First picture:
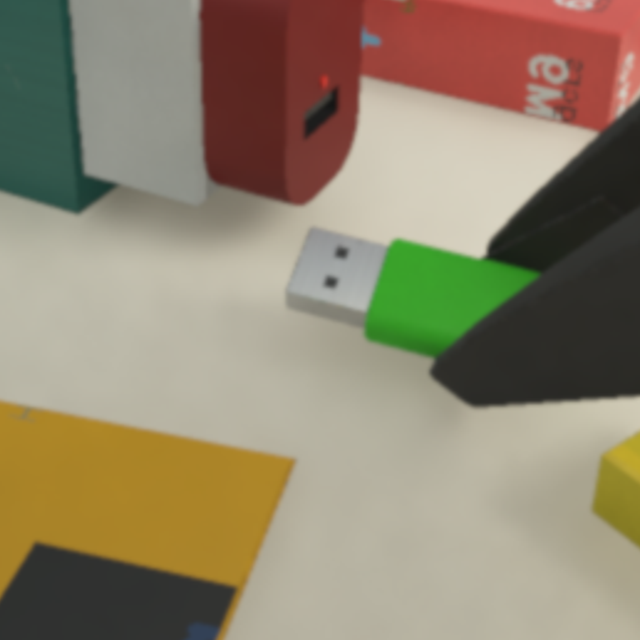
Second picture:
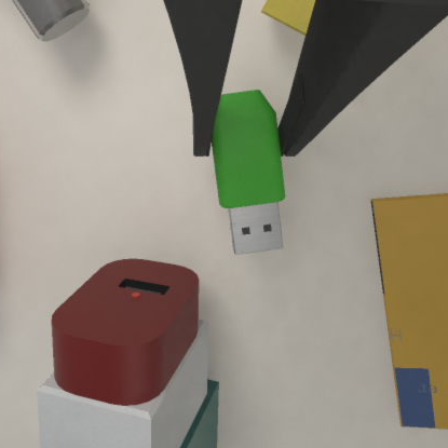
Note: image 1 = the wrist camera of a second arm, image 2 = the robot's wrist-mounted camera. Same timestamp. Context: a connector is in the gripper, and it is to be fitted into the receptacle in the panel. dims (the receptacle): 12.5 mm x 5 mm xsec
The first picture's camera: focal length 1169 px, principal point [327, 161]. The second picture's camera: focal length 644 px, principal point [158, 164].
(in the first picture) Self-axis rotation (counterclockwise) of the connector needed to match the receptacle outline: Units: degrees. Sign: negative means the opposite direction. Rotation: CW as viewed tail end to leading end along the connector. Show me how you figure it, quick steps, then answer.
Across its leading end, its midline runs from [285, 300] to [310, 234]
Matched to the receptacle, that would run from [285, 289] to [310, 245]
So it's rolled about 21° counterclockwise
Final answer: -21
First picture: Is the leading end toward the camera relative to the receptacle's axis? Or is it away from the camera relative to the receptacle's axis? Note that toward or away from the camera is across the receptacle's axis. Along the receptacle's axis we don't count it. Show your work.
The first picture: leading end at [298, 266], receptacle at [321, 112]
The second picture: leading end at [258, 249], receptacle at [144, 286]
Let g be the gap along the axis, d the offset away from the first picture's camera, and s the offset downward in the first picture
s ≈ 23.5 mm
In the first picture it looks 1.8 mm out along the axis: 0.92 g + 0.39 d - 0.03 s = 1.8
In the second picture it looks 28.4 mm across the axis (right is positive): -0.58 d + 0.82 s = 28.4
Solving: g = 9.4 mm, d = -15.7 mm
Final answer: toward
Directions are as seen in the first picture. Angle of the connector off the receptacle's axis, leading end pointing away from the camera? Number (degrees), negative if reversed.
-12
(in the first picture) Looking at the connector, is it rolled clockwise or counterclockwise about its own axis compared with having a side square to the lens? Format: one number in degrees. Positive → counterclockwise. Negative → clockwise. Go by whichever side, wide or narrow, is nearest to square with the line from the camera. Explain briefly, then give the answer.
Across its leading end, its midline runs from [285, 300] to [310, 234]
Square to the camera, that would run from [287, 307] to [308, 226]
So it's rolled about 33° clockwise
Final answer: -33
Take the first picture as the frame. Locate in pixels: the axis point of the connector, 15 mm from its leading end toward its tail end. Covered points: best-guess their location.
[399, 292]
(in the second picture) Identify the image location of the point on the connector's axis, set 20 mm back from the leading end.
[248, 170]
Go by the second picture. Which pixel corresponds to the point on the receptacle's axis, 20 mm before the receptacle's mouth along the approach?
[143, 211]
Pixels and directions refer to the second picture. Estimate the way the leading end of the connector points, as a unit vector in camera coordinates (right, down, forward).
[0.14, 0.98, 0.13]
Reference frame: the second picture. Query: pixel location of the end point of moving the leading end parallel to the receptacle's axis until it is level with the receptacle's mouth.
[256, 284]
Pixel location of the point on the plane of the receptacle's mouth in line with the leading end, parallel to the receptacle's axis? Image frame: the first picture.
[240, 249]
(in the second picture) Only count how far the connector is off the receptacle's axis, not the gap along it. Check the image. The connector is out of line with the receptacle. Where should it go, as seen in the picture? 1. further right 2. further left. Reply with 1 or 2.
2
